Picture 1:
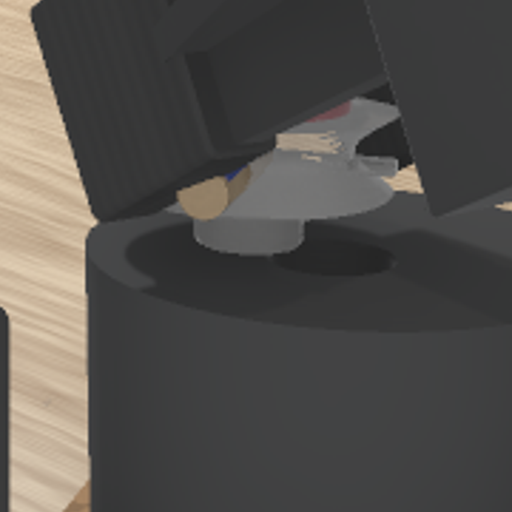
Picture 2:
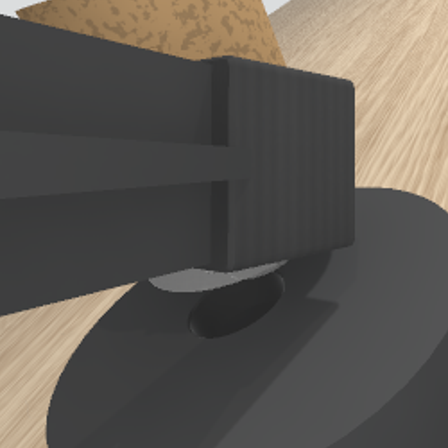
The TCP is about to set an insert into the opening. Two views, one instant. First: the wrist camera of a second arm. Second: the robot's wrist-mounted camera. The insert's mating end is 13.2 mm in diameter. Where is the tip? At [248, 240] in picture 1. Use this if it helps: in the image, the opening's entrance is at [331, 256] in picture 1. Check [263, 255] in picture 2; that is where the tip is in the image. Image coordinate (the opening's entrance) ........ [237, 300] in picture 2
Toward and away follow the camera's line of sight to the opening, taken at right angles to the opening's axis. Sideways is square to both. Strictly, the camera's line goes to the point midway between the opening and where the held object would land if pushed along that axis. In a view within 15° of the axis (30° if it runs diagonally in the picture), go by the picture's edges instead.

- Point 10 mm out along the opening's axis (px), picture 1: [336, 172]
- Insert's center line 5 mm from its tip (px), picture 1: [249, 199]
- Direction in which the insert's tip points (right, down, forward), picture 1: [-0.05, 0.91, 0.41]
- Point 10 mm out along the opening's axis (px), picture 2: [211, 248]
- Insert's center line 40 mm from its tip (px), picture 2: [163, 36]
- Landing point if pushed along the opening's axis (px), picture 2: [264, 256]
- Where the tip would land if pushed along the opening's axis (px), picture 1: [248, 241]

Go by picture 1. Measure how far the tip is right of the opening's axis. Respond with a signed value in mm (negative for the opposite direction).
-10.0

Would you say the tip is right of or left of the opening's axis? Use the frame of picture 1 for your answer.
Left

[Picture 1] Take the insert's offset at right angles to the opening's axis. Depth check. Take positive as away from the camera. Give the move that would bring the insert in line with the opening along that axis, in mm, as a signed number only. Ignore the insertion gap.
-4.9

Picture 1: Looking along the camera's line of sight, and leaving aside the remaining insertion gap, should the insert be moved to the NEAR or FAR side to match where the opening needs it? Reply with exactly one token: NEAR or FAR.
NEAR
